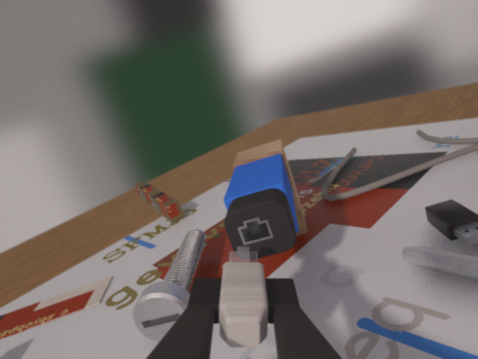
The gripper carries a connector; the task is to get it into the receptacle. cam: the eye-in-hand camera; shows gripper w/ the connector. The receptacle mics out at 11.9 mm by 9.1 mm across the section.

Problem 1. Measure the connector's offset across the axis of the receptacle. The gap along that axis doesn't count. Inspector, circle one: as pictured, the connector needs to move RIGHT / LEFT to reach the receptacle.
Right

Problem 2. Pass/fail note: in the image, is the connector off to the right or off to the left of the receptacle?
Off to the left

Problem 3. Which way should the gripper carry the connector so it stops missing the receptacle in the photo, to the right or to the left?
It should carry it to the right.

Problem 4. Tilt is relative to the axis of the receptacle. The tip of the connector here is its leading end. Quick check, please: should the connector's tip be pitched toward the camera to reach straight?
Yes

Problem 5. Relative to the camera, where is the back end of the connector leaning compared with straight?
Toward the camera

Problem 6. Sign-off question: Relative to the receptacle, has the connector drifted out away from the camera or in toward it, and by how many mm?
Out away from the camera, 4.6 mm

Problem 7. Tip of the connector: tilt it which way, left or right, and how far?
5° to the right

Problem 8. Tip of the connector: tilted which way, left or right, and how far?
5° to the left

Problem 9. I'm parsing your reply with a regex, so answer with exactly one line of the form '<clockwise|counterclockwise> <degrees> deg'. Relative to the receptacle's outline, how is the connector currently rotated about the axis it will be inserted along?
clockwise 18 deg
